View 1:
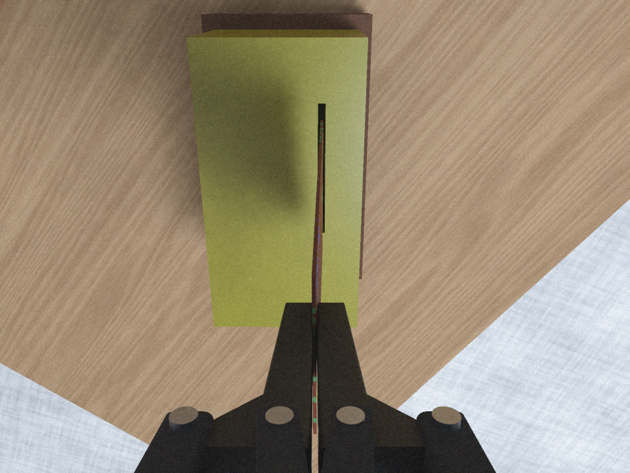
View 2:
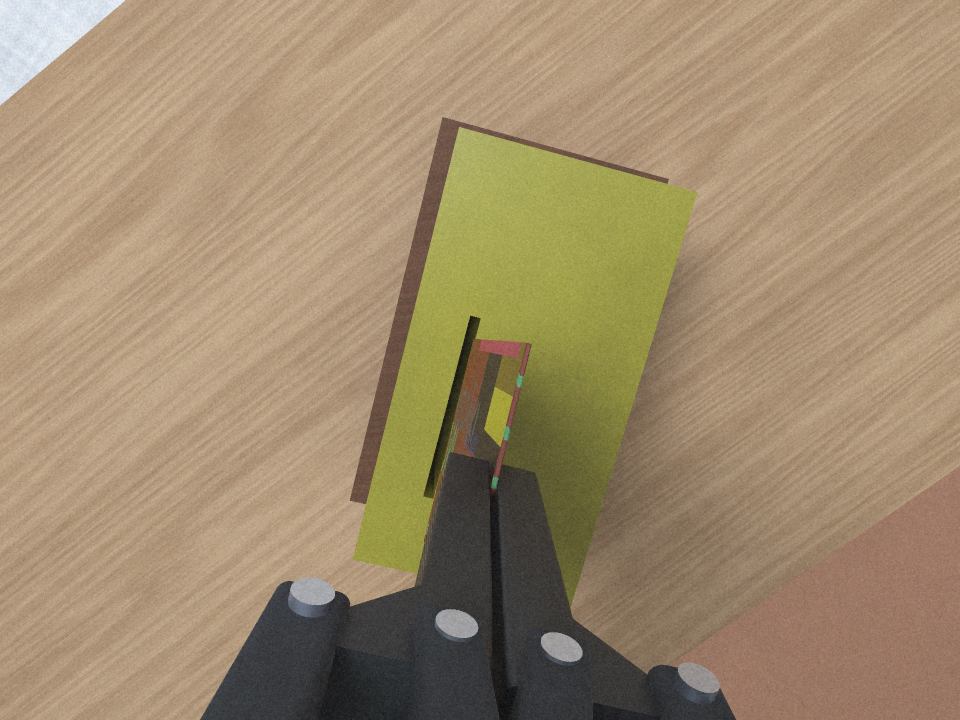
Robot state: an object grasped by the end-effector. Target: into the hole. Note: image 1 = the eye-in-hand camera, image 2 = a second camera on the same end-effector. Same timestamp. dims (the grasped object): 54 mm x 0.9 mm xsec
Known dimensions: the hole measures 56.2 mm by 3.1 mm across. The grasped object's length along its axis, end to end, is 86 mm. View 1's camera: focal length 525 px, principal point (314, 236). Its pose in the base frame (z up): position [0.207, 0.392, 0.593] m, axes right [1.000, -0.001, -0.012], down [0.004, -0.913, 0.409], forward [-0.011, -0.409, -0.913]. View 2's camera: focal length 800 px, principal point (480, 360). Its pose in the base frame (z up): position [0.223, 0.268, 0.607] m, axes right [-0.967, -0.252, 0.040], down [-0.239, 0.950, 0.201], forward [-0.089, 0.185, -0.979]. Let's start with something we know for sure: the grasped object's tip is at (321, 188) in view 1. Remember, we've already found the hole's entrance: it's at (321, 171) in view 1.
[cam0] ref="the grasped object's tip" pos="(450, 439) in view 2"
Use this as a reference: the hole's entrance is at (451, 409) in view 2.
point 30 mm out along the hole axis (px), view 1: (321, 195)
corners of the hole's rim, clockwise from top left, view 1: (317, 103), (325, 103), (324, 232), (317, 232)
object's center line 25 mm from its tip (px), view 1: (320, 225)
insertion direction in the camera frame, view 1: [0.01, -0.41, 0.91]
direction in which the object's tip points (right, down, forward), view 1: [0.03, -0.56, 0.82]
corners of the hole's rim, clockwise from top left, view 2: (470, 315), (480, 318), (433, 498), (423, 496)
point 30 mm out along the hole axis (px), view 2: (451, 439)
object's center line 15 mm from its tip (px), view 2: (454, 447)
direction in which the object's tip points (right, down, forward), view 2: [-0.10, -0.03, 0.99]
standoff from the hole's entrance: 26 mm
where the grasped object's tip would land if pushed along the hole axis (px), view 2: (449, 413)
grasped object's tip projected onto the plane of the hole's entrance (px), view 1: (321, 168)

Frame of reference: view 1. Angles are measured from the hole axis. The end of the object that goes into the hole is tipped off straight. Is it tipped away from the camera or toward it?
toward

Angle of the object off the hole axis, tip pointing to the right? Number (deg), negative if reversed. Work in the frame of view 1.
1

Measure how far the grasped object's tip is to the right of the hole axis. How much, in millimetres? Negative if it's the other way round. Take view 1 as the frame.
0

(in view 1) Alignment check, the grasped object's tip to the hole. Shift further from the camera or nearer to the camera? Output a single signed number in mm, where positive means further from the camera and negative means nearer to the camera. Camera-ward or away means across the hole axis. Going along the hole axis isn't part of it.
1

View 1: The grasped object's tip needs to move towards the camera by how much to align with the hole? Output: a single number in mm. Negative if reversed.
-1
